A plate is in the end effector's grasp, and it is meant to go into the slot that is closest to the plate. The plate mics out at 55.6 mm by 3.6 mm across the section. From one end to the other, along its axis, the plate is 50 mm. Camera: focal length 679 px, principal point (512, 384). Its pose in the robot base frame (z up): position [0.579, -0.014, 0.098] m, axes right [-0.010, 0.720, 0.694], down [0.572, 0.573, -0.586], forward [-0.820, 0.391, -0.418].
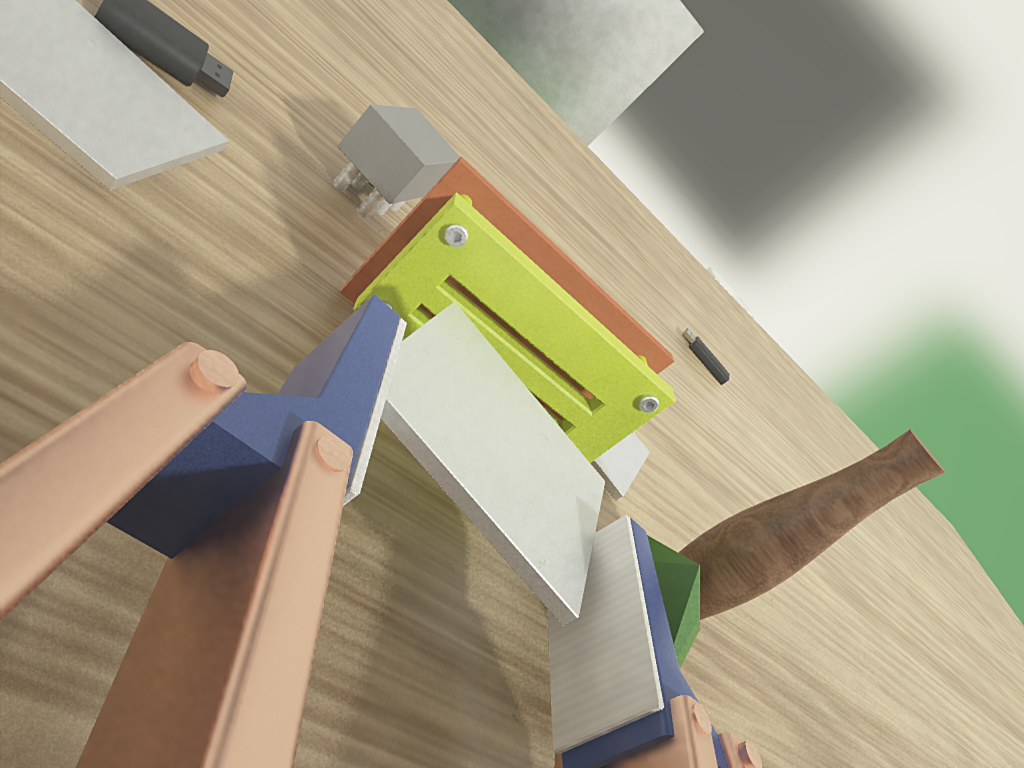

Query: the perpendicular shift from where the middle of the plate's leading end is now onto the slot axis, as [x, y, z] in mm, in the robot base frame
[0.0, 0.0, 0.0]

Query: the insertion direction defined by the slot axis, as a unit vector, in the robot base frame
[-1.00, 0.00, 0.00]

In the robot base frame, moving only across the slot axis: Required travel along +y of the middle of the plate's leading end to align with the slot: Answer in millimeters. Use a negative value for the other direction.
0.0

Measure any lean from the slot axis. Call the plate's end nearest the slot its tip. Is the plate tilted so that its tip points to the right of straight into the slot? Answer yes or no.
yes

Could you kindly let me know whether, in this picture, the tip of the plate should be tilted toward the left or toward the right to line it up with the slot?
The tip should be tilted toward the left.

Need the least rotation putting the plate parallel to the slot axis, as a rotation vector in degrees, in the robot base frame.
[0, 2, 19]

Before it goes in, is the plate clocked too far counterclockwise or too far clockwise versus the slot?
clockwise

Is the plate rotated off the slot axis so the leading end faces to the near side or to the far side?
far side

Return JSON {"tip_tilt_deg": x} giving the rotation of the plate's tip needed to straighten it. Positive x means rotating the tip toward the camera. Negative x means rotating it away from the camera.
{"tip_tilt_deg": 15}

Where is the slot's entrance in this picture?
(525, 349)

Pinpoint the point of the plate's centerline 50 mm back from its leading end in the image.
(467, 502)

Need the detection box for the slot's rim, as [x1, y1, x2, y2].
[438, 276, 602, 413]

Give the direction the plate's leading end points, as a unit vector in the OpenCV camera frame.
[0.22, -0.34, 0.92]

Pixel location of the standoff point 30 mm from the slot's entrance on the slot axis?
(526, 420)

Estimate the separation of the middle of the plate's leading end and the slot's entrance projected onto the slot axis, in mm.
21.3 mm

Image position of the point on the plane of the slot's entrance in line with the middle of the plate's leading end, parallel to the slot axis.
(525, 349)
